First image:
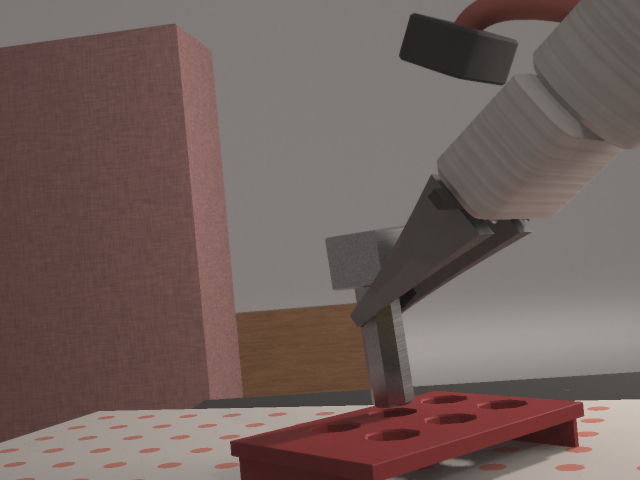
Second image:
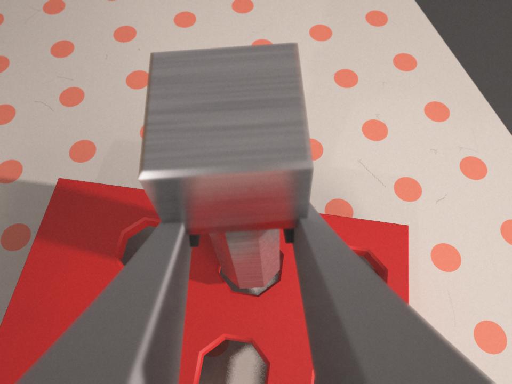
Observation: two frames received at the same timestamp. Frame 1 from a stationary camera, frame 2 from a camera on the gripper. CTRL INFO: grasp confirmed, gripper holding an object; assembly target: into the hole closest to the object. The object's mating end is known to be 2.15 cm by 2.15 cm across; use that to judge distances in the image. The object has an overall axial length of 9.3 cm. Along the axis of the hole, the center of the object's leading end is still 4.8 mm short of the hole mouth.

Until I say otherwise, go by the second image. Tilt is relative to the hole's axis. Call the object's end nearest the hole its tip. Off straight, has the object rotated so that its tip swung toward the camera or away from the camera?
Toward the camera
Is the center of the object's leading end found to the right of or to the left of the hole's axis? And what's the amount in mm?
Right, 0.5 mm
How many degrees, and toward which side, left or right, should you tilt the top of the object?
2.8 degrees, right
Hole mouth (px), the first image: [392, 412]
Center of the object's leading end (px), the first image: [393, 403]
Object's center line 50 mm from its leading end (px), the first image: [379, 311]
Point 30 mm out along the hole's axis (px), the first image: [387, 356]
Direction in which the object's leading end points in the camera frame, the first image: [0.15, 0.99, 0.01]
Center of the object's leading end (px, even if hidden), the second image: [251, 261]
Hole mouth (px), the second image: [249, 262]
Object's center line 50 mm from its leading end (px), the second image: [240, 201]
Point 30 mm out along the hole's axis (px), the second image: [248, 235]
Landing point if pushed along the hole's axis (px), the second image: [251, 265]
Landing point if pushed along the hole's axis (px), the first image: [394, 412]
